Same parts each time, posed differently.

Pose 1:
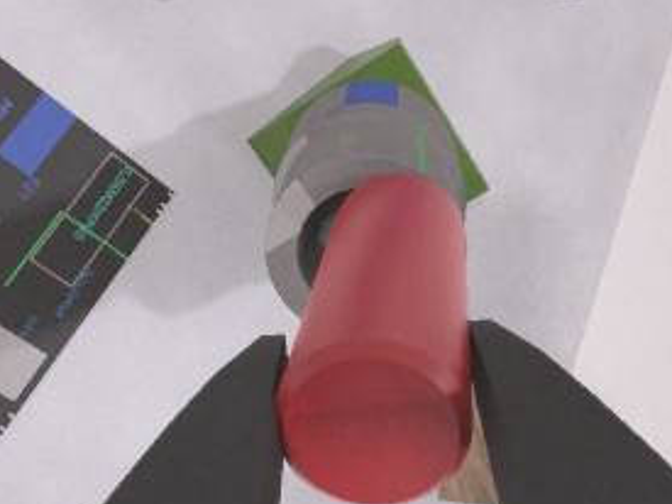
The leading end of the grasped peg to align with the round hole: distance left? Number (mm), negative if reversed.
7
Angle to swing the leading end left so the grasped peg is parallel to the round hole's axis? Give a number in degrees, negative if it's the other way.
4
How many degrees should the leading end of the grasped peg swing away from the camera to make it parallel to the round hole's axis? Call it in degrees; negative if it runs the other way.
1
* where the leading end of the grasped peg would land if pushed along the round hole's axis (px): (399,231)

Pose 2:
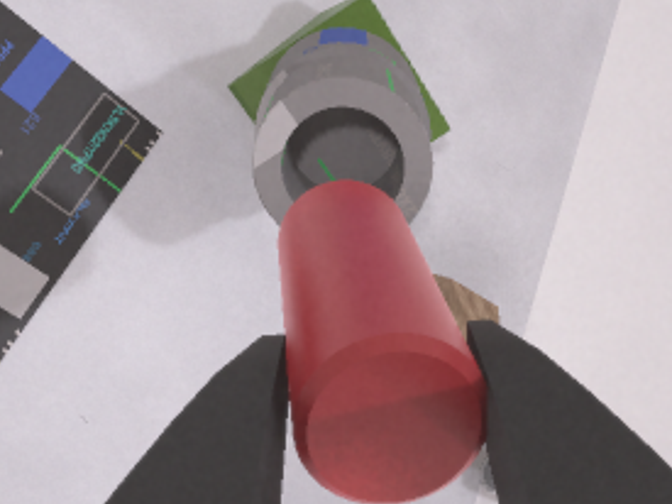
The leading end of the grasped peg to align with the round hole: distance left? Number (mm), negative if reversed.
0
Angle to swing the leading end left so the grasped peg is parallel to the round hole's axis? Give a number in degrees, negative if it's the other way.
-6
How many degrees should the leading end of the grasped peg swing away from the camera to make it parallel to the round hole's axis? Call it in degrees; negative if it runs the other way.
-1
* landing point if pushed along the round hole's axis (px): (343,194)

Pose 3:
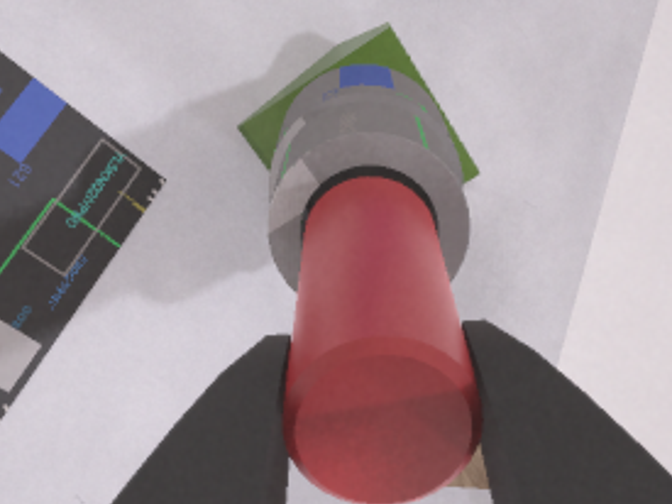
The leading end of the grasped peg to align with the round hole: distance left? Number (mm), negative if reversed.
0
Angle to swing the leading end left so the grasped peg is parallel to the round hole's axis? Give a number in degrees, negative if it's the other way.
0
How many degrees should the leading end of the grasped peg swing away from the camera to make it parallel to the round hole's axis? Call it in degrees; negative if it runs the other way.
0
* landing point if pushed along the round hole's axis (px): (369,232)
